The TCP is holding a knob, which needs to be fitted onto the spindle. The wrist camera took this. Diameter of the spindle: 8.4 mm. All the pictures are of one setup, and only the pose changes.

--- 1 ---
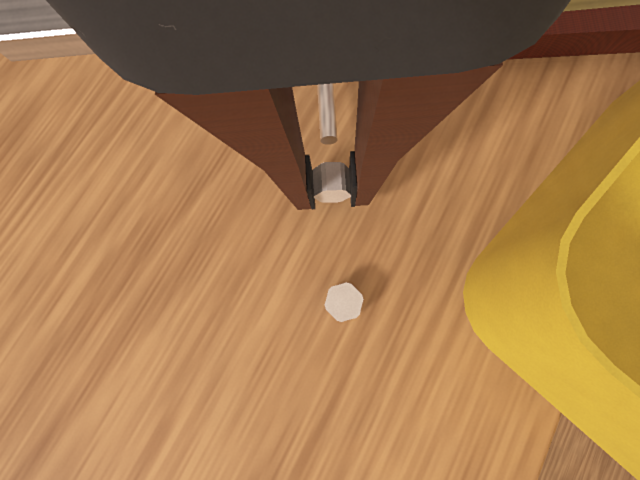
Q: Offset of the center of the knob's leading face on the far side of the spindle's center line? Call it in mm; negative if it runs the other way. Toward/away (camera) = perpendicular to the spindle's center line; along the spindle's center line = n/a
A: 0.0
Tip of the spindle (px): [329, 140]
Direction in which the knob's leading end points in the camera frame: [-0.05, -0.97, 0.23]
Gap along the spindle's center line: 15.4 mm

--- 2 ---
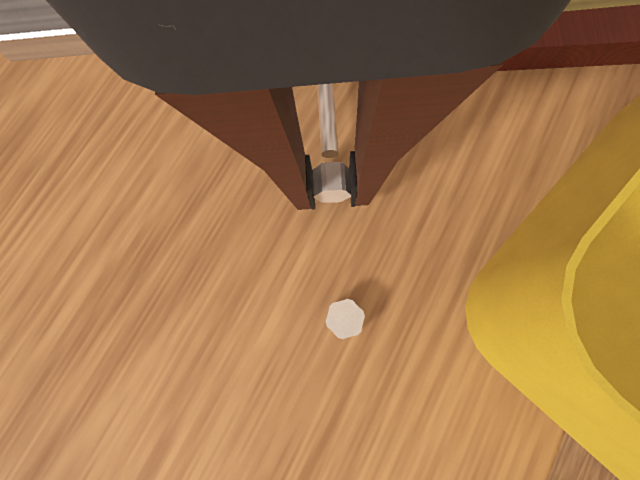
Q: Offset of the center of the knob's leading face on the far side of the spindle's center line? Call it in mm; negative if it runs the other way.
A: 0.0
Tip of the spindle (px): [329, 154]
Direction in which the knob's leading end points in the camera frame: [-0.05, -0.97, 0.23]
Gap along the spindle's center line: 8.0 mm

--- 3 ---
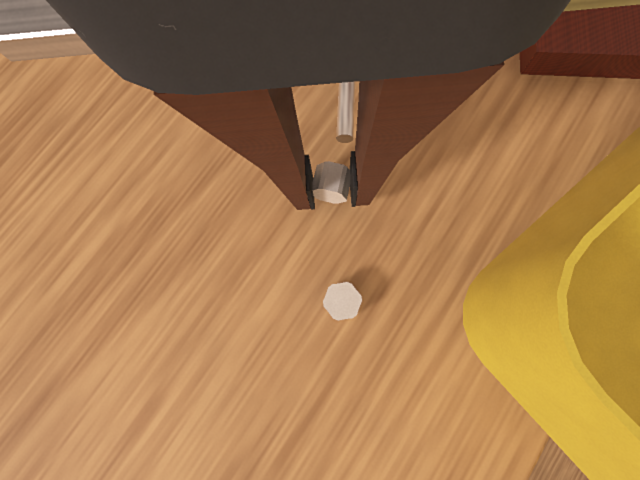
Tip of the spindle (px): [344, 138]
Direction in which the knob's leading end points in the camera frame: [0.22, -0.95, 0.21]
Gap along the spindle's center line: 16.6 mm

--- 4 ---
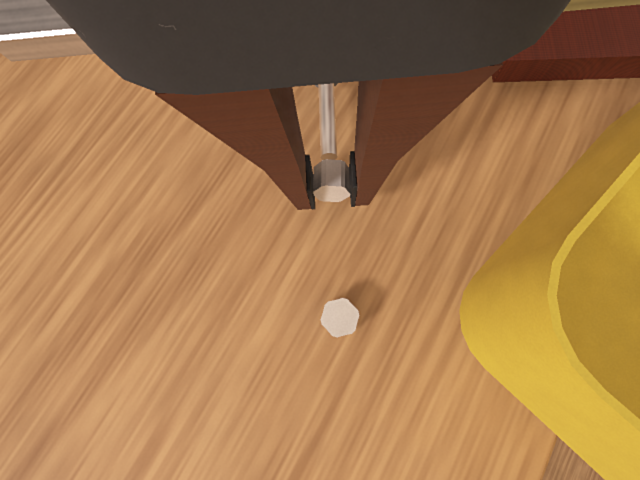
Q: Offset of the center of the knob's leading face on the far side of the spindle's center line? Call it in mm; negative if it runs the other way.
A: -3.7
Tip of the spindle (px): [329, 157]
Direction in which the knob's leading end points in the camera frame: [0.02, -0.94, 0.33]
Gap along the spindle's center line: 8.1 mm

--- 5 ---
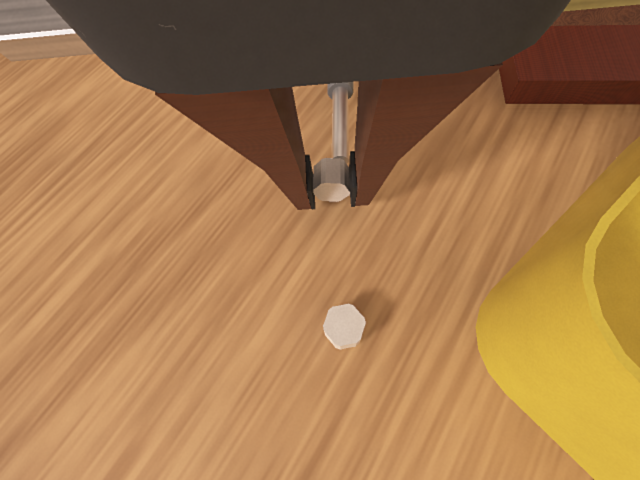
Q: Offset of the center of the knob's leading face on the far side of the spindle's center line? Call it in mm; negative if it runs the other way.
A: -0.5
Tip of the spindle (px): [340, 161]
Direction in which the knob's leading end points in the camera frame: [0.03, -0.92, 0.39]
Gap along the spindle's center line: 4.4 mm

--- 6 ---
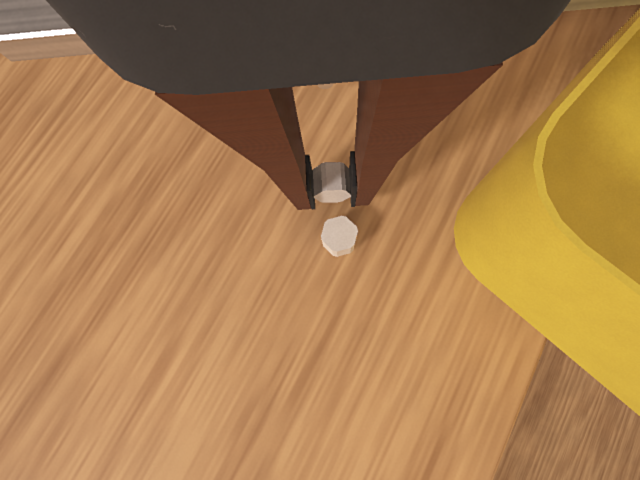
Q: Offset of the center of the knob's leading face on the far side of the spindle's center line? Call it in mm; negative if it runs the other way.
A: -0.1
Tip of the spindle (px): [325, 83]
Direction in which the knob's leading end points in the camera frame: [-0.05, -0.97, 0.23]
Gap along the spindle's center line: 47.6 mm

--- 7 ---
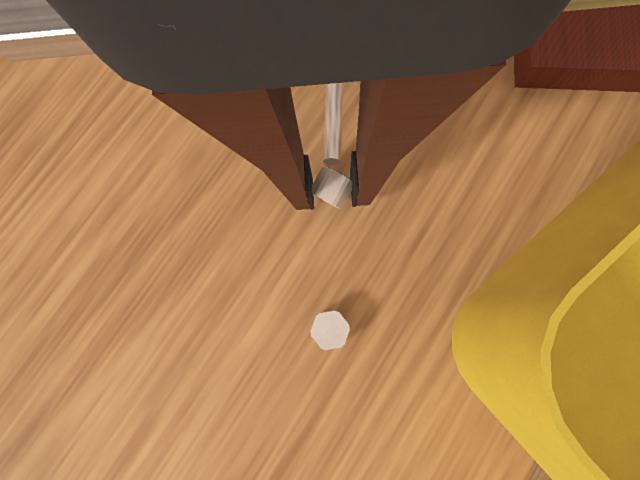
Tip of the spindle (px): [331, 161]
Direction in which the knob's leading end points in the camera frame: [0.47, -0.88, -0.08]
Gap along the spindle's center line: 6.3 mm

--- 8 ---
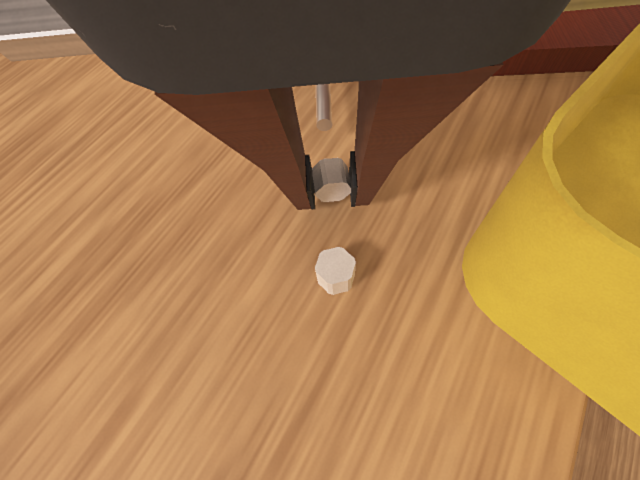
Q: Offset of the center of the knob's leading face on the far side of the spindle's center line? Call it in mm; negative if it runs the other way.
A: 0.0
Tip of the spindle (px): [324, 125]
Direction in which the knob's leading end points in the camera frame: [-0.14, -0.91, 0.39]
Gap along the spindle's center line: 29.1 mm
